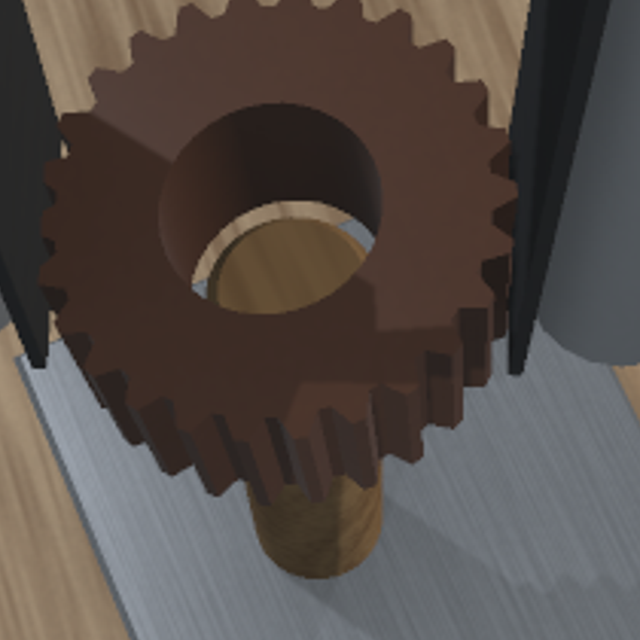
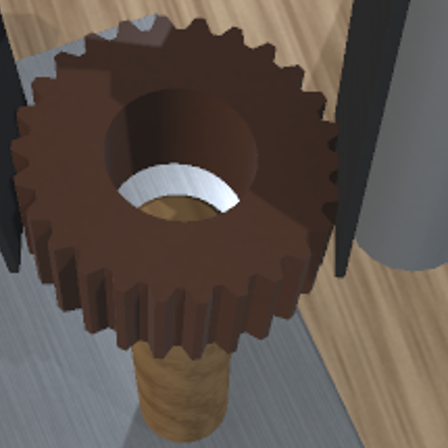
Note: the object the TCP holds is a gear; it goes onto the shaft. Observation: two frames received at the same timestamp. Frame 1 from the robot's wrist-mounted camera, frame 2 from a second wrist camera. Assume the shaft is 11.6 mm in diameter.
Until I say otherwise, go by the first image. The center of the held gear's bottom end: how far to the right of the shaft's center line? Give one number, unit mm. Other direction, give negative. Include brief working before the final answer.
Bottom at (290, 295), shaft at (292, 288)
Gap along the axis ≈ 1.1 mm
Pushed straight on, it lands at (291, 305)
Its miss has a component of 2.7 px left
Scale that way ≈ 15.52 px/mm
Offset = 2.7 / 15.52 = 0.2 mm
=> -0.2
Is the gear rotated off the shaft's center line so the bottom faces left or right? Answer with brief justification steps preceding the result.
Bottom at (290, 295)
10 mm back along its center line: (266, 195)
If it were straight, that would be at (277, 188)
The difference has a component of 11.4 px left
At about 17.85 px/mm, that's 11.4 / 17.85 = 0.6 mm
Its back end leans asin(0.6 / 10) = 3° that way, so its bottom points right
=> right
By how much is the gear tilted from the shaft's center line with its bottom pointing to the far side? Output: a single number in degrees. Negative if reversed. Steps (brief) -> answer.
Bottom at (290, 295)
10 mm back along its center line: (266, 195)
If it were straight, that would be at (277, 188)
The difference has a component of 4.7 px to the near side
At about 16.11 px/mm, that's 4.7 / 16.11 = 0.3 mm
Its back end leans asin(0.3 / 10) = 2° that way, so its bottom points to the far side
=> +2
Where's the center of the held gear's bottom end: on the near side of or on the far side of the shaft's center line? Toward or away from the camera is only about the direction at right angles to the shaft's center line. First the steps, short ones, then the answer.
The first image: bottom at (290, 295), shaft at (292, 288)
The second image: bottom at (177, 223), shaft at (177, 242)
Let g be the gap along the axis, d the offset away from the first image's camera, and s the offset to the right in the first image
s ≈ -0.2 mm
In the first image it looks -0.4 mm out along the axis: 0.55 g + 0.83 d = -0.4
In the second image it looks 1.6 mm out along the axis: 0.56 g - 0.83 d - 0.05 s = 1.6
Solving: g = 1.1 mm, d = -1.2 mm
=> near side
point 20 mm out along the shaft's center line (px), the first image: (264, 45)
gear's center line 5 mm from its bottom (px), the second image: (179, 186)
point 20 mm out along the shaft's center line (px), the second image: (170, 74)
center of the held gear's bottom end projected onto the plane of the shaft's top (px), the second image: (177, 231)
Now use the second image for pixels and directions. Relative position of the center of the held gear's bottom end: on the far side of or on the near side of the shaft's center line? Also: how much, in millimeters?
far side, 1.2 mm
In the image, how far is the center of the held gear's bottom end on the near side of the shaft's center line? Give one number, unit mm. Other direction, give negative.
-1.2
